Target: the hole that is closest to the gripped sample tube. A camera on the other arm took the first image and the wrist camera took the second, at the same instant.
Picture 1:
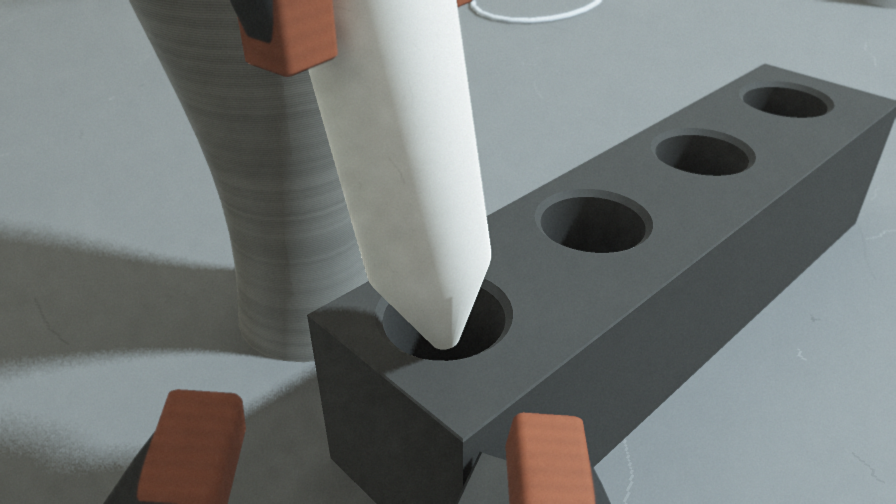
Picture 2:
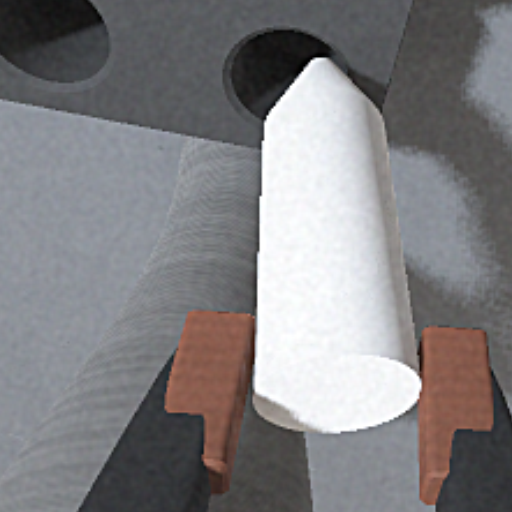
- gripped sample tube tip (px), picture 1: [445, 338]
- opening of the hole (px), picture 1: [443, 312]
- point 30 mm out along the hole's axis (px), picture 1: [441, 185]
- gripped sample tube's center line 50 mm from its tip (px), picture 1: [396, 108]
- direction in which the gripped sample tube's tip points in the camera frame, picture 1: [0.15, 0.77, 0.62]
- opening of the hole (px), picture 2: [289, 86]
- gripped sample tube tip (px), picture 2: [321, 68]
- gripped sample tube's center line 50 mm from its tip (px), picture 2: [331, 262]
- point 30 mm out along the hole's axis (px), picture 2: [268, 179]
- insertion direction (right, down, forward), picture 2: [0.00, -0.66, 0.75]
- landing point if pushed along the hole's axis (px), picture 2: [322, 66]
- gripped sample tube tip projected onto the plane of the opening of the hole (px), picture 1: [445, 341]

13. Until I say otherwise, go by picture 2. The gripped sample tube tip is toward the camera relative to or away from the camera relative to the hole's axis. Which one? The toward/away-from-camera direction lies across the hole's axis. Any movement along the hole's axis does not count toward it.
toward

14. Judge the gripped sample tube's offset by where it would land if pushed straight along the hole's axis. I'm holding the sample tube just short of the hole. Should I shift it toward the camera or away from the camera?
I should shift it away from the camera.

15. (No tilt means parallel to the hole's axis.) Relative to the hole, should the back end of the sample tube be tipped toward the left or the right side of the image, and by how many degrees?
Toward the left side, 7.5 degrees

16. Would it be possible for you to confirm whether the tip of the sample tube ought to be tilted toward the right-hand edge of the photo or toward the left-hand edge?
It ought to be tilted toward the right-hand edge.

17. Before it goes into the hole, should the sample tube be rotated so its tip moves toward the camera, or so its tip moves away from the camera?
It should be rotated so its tip moves away from the camera.

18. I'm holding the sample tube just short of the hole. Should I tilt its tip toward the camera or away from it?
Away from the camera.
